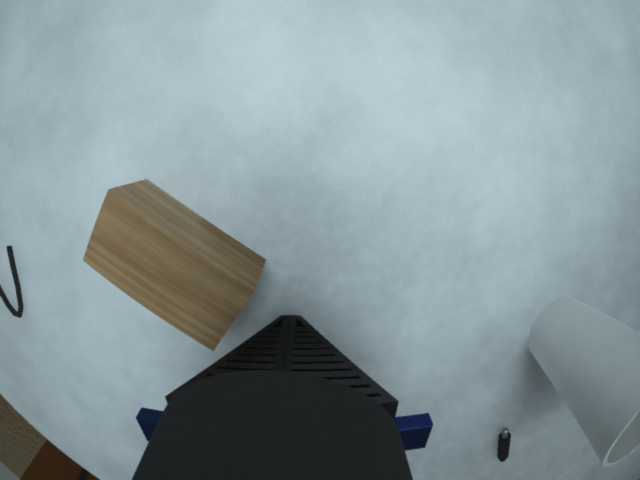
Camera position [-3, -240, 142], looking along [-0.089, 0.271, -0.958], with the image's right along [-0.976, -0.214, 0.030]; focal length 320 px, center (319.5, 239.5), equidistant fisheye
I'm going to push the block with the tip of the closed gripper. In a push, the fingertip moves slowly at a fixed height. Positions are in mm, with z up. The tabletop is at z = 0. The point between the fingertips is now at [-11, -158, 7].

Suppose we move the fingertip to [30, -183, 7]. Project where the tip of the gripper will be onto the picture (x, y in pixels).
[215, 259]

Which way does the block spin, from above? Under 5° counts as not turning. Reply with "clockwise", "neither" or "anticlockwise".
anticlockwise
